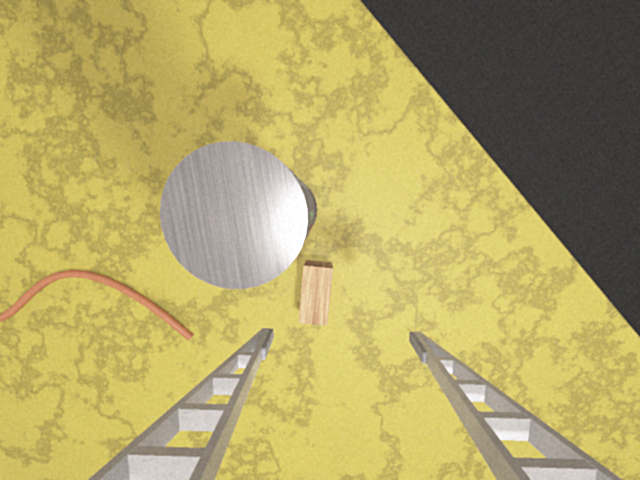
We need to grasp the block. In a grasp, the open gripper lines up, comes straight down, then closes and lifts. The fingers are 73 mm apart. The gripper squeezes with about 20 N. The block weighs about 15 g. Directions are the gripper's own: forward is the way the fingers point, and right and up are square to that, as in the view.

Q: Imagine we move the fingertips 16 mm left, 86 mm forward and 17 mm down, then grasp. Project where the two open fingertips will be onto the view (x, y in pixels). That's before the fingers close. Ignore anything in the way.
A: (274, 302) and (358, 304)

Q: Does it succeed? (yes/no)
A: yes

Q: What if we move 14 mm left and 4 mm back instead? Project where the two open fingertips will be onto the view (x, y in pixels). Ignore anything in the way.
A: (245, 335) and (383, 338)

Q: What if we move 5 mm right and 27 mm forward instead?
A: (290, 312) and (403, 315)

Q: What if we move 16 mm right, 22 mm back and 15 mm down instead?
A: (298, 384) and (454, 388)

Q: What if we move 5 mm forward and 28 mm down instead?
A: (275, 375) and (403, 378)

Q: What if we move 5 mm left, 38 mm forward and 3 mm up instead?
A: (277, 302) and (384, 304)

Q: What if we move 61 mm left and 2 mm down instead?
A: (164, 334) and (296, 337)

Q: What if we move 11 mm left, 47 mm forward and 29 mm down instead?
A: (271, 339) and (371, 341)
